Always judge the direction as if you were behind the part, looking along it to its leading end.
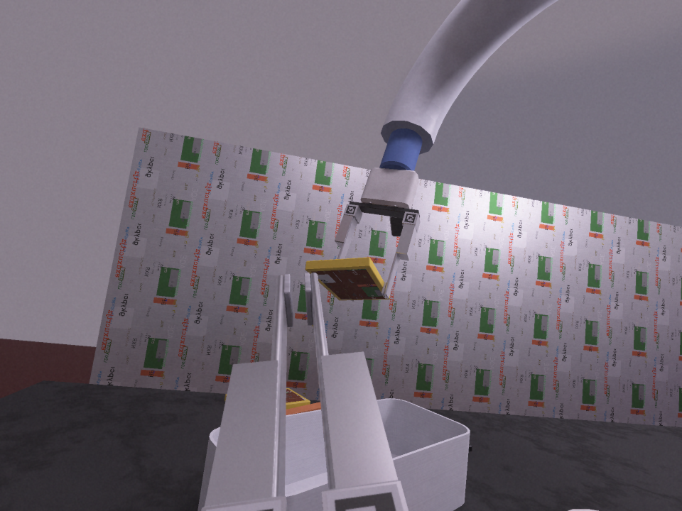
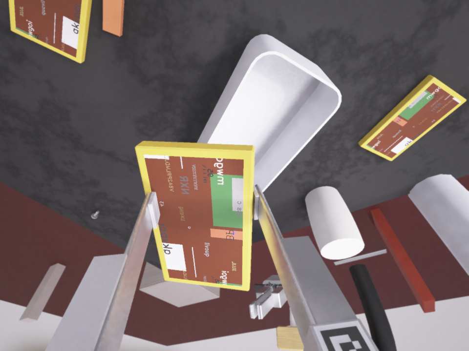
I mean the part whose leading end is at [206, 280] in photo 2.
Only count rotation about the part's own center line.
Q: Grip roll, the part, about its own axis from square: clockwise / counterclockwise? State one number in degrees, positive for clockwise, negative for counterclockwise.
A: 15
